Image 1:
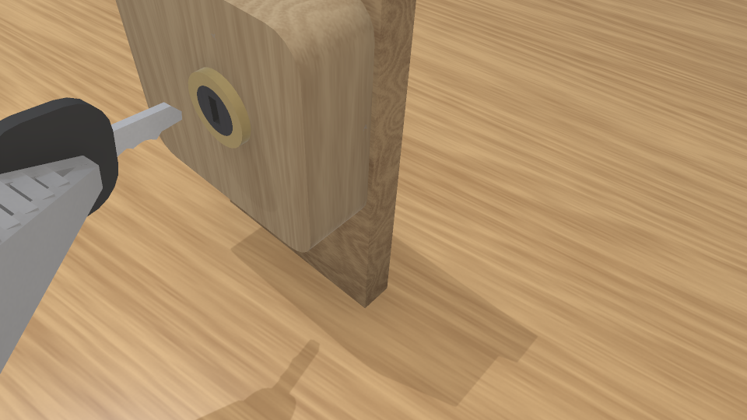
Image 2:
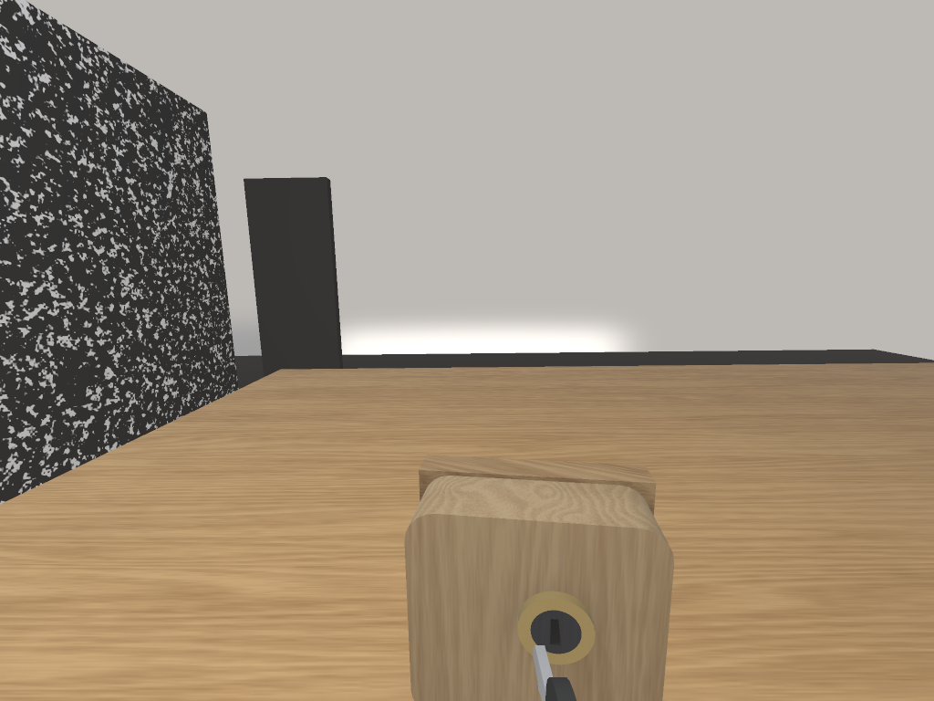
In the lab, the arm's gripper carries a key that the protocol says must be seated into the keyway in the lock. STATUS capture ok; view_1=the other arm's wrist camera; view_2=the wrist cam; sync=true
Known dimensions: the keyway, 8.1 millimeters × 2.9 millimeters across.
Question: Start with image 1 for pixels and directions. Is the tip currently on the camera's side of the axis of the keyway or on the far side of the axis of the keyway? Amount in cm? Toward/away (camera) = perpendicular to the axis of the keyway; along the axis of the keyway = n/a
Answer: far side, 0.4 cm
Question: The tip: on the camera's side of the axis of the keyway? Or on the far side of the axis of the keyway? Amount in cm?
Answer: far side, 0.4 cm
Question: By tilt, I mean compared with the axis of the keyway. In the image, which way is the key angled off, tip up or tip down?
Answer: Tip down
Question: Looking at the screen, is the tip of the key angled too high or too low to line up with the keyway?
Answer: Too low
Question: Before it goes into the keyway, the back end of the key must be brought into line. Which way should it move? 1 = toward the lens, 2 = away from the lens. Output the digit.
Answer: 2
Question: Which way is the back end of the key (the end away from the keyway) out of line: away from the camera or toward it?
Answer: Toward it
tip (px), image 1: (178, 113)
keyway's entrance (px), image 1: (214, 111)
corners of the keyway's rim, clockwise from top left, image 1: (208, 95), (215, 100), (220, 126), (213, 121)
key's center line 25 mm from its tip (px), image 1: (87, 154)
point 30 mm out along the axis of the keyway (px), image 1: (104, 171)
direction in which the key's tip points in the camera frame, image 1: [0.54, -0.47, 0.70]
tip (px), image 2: (537, 651)
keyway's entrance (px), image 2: (555, 632)
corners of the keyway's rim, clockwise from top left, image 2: (550, 618), (561, 619), (560, 645), (550, 644)
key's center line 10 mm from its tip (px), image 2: (545, 683)
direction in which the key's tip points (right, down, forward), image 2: [0.00, 0.00, 1.00]
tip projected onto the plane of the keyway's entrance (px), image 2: (537, 628)
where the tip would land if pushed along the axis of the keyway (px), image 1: (201, 101)
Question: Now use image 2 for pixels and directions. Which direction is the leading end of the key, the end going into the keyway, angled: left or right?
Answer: left
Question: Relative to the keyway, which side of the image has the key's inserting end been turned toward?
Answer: Left
